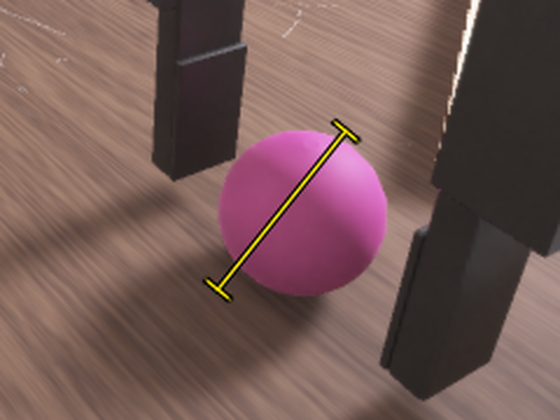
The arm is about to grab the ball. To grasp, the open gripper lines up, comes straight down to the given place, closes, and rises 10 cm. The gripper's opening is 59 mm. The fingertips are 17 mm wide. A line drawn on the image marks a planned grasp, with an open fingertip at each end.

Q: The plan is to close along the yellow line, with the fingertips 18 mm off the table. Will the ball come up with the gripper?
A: Yes
